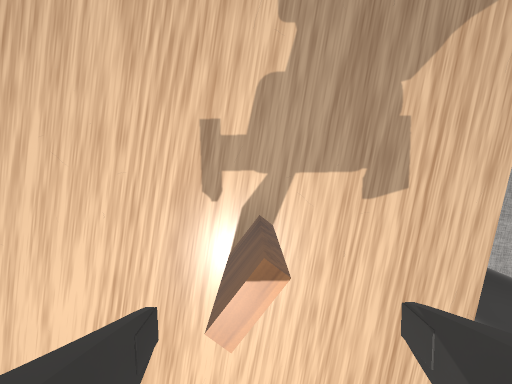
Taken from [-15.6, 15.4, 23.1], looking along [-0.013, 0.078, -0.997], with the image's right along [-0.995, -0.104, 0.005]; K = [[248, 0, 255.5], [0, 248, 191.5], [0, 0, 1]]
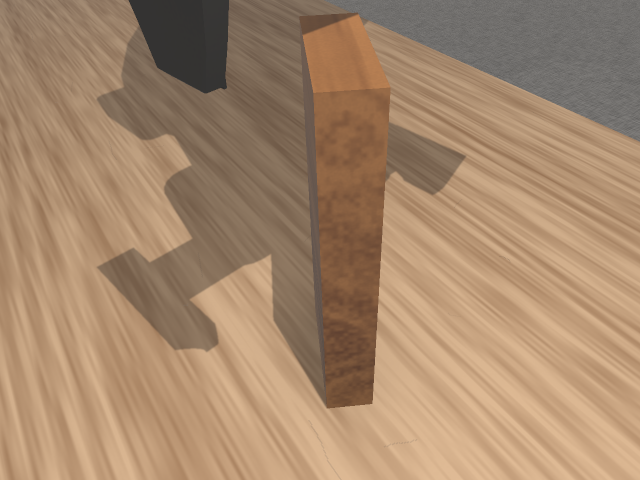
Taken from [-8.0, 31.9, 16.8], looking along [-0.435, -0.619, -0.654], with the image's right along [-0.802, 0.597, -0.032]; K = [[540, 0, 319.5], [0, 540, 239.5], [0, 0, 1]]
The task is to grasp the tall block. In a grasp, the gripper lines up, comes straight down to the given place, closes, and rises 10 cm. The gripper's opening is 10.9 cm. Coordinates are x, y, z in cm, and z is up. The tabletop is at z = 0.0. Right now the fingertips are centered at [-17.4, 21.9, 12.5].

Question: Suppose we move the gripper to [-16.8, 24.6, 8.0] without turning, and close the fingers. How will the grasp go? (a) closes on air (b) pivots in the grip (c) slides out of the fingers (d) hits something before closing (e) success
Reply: e

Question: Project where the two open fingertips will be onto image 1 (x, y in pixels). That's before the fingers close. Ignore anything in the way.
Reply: [174, 321] and [345, 317]

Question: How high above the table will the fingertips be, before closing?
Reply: 8.0 cm
